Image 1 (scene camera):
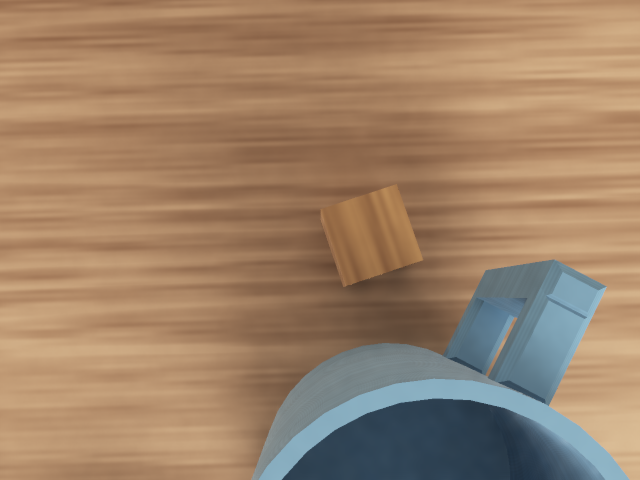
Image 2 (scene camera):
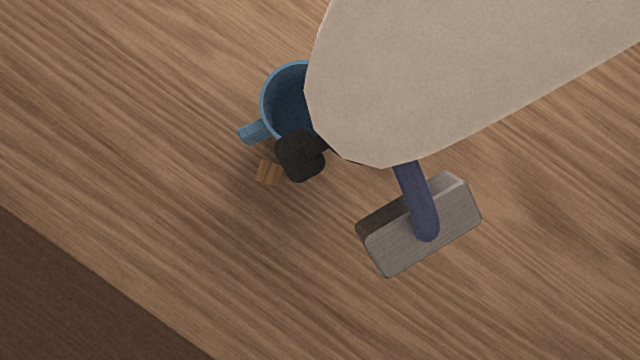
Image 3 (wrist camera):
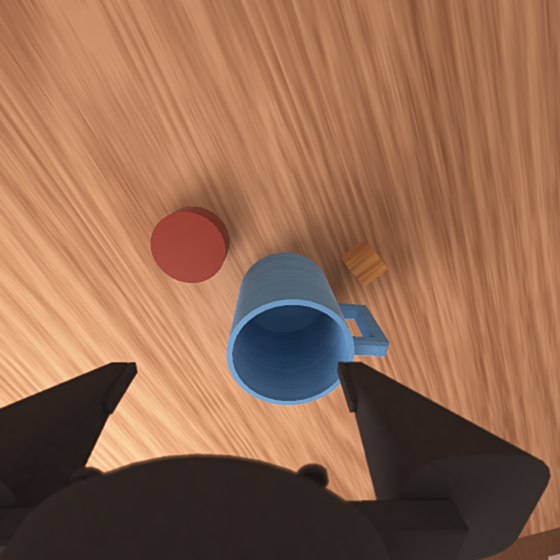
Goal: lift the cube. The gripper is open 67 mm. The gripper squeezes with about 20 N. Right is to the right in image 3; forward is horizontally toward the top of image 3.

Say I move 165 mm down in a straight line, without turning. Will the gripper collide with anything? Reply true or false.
true
